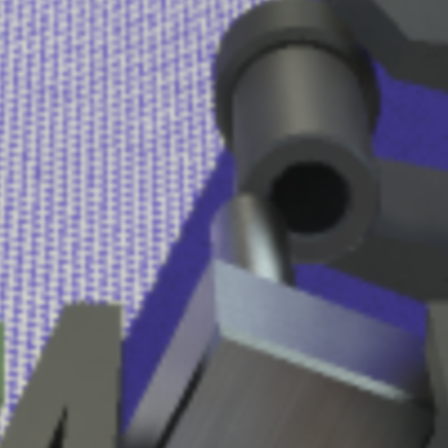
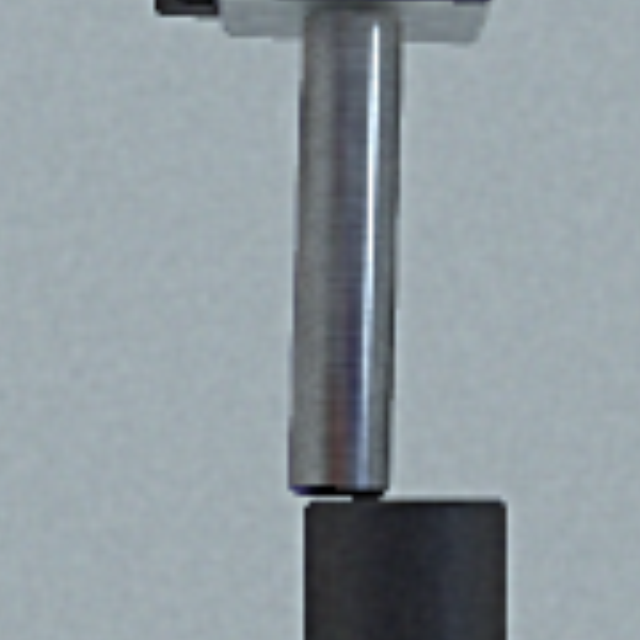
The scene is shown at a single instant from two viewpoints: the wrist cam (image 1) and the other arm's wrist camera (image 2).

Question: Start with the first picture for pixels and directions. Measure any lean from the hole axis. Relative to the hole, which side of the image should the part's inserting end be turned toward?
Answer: Right

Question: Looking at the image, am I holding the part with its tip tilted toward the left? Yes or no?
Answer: Yes

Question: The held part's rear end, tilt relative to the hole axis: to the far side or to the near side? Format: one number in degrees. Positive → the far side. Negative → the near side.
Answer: -1

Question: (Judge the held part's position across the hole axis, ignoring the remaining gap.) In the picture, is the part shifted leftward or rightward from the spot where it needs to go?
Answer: It's shifted leftward.

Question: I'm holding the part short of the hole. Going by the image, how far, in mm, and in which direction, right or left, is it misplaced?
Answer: 4.8 mm, left

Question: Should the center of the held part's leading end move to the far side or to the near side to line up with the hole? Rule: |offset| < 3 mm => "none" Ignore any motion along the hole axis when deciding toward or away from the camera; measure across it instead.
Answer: none

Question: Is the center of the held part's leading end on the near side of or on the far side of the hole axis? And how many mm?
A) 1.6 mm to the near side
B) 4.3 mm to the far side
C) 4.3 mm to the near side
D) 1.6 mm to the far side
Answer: D

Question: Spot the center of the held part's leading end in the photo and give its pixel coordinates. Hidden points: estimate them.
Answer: [248, 226]

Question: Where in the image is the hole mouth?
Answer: [309, 201]

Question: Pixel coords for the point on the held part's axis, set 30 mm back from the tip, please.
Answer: [274, 415]

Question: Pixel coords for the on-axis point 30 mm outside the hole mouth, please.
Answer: [331, 394]

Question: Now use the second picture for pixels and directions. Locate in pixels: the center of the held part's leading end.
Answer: [338, 496]

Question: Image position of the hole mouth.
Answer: [406, 500]

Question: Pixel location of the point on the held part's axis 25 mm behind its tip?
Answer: [351, 55]

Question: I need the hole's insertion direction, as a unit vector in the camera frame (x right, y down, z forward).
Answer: [0.00, 0.99, -0.13]

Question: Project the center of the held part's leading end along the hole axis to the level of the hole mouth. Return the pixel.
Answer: [338, 500]

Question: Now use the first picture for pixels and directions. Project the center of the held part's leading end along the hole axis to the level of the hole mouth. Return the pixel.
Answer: [248, 225]

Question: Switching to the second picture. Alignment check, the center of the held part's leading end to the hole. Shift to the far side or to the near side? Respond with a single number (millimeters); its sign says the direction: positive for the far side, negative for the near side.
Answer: -3.3
